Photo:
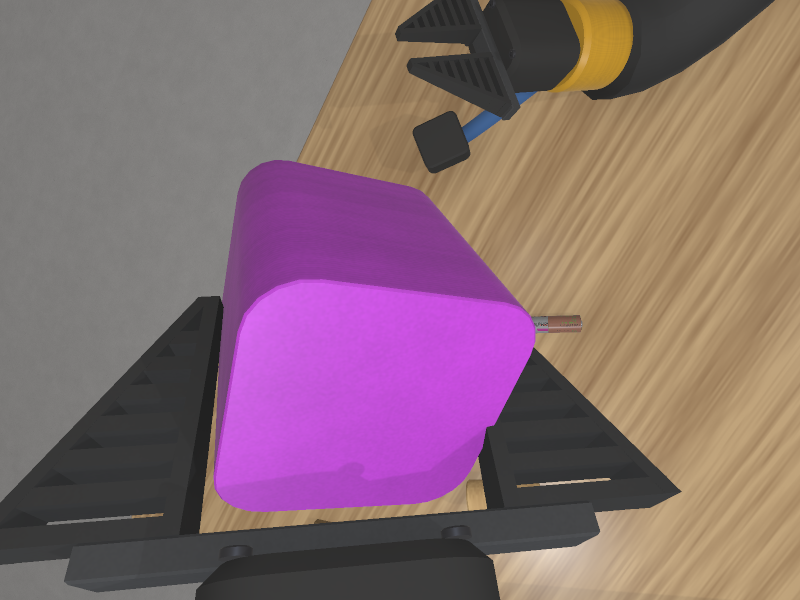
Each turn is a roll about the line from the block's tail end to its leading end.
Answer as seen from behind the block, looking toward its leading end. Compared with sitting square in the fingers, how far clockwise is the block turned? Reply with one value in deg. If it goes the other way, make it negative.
15.0
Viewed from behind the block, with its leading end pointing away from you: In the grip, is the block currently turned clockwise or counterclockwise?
clockwise
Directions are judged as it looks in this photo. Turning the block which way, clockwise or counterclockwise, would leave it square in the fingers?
counterclockwise
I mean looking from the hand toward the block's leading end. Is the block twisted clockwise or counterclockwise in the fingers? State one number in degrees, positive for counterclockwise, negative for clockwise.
-15.0
